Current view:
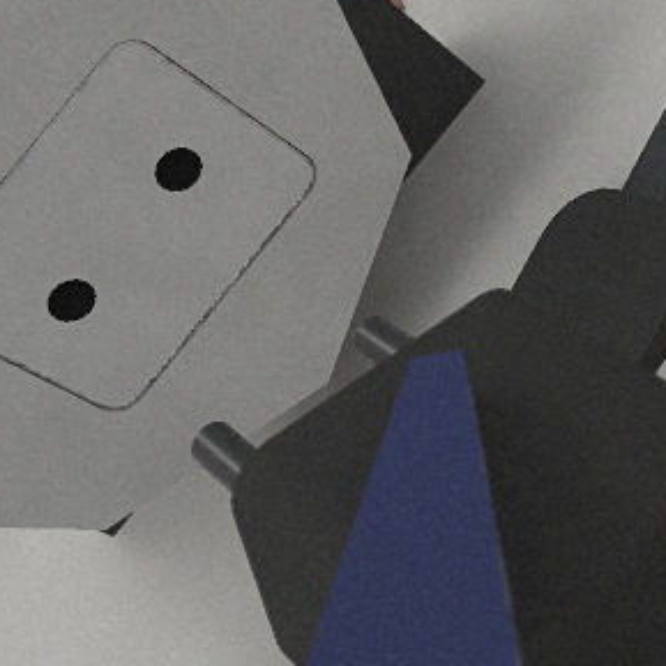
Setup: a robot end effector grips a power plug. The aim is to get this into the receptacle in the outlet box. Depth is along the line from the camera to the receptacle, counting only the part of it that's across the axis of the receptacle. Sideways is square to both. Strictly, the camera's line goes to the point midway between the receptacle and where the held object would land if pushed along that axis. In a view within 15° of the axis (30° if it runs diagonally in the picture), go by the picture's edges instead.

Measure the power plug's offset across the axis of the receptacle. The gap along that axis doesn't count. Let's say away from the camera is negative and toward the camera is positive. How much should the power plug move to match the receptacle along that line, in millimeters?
+4.3 mm

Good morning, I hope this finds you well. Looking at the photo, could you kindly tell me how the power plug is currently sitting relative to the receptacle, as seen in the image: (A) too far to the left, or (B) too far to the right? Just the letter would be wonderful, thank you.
B

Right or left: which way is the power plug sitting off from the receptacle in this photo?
right

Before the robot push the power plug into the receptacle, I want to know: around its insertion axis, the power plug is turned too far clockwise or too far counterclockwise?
Too far clockwise

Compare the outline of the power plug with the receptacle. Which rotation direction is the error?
Clockwise

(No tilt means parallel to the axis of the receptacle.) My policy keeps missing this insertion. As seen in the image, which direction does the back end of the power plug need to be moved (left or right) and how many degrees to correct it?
Left, 13 degrees

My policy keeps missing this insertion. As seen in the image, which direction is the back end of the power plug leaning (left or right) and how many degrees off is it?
Right, 13 degrees

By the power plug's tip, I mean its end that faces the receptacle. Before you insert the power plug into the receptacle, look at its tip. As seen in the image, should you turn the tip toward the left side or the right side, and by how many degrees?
The right side, 13 degrees
